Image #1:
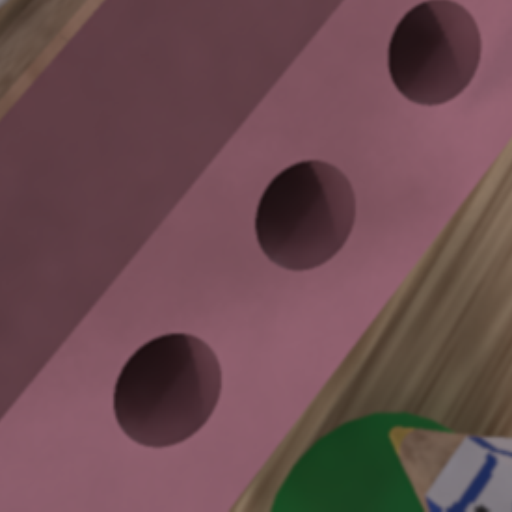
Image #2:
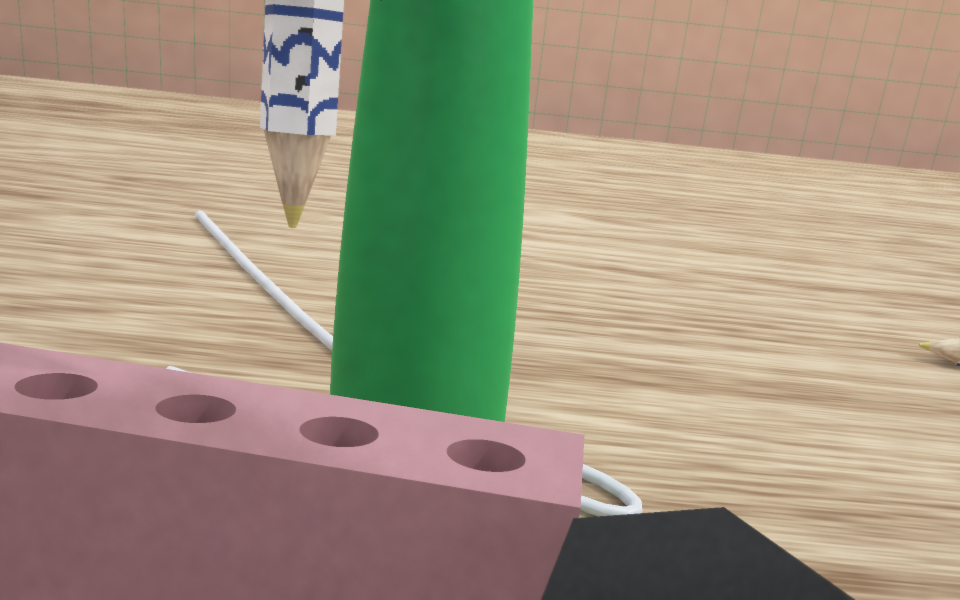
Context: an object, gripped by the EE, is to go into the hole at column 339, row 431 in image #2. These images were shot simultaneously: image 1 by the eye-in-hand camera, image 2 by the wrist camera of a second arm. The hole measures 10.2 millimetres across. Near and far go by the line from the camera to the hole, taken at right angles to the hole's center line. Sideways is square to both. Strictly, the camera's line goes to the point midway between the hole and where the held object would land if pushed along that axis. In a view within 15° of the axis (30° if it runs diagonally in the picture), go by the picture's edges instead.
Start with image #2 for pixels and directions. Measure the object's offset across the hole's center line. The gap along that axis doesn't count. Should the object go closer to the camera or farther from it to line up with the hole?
Closer
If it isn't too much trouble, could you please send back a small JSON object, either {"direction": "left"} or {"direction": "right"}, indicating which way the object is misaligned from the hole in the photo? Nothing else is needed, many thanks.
{"direction": "left"}
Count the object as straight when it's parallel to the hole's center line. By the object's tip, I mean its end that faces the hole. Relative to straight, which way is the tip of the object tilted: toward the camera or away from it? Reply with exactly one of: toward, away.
toward
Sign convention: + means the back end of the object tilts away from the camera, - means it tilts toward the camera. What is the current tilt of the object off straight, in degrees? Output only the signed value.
+2
